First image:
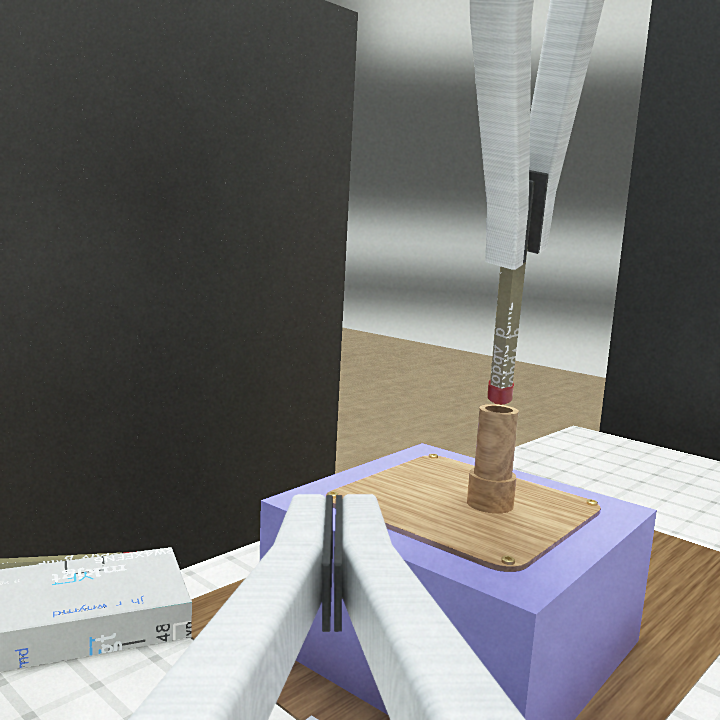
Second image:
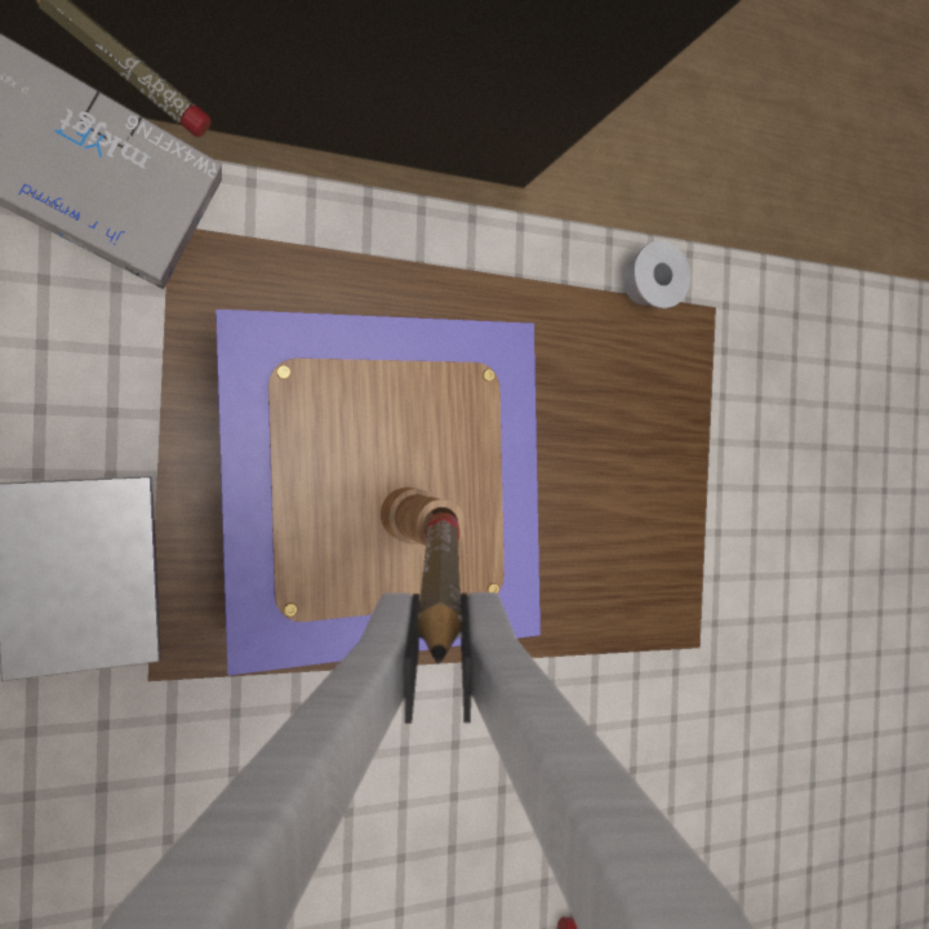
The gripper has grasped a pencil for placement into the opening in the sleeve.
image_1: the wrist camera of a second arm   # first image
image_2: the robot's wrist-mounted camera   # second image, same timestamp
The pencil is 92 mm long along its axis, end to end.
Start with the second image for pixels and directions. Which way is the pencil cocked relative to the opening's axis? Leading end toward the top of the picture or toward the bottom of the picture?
up
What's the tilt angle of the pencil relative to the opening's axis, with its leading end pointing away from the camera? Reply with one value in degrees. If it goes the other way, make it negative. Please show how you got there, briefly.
Leading end at (443,527)
50 mm back along its center line: (441,583)
If it were straight, that would be at (502,547)
The difference has a component of 42.6 px nearer to the camera
At about 3.56 px/mm, that's 42.6 / 3.56 = 12.0 mm
Its rear end leans asin(12.0 / 50) = 14° that way, so its leading end points further from the camera
Answer: 14
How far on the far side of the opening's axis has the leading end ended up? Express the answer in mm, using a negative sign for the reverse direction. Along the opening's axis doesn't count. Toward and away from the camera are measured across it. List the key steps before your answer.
The second image: leading end at (443,527), opening at (441,525)
The first image: leading end at (499,398), opening at (499,409)
Let g be the gap along the axis, d the offset away from the second image's camera, and s the offset downward in the second image
s ≈ 0.7 mm
In the second image it looks 0.8 mm out along the axis: 0.33 g + 0.95 d = 0.8
In the first image it looks 4.6 mm out along the axis: 0.97 g + 0.16 d - 0.18 s = 4.6
Solving: g = 5.0 mm, d = -0.9 mm
Answer: -0.9
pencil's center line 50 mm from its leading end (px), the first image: (509,298)
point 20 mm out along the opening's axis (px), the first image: (503,365)
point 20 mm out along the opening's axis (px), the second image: (461,531)
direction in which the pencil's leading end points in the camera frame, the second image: [-0.02, -0.20, 0.98]
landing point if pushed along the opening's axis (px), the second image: (438,526)
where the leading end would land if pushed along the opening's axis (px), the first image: (498,409)
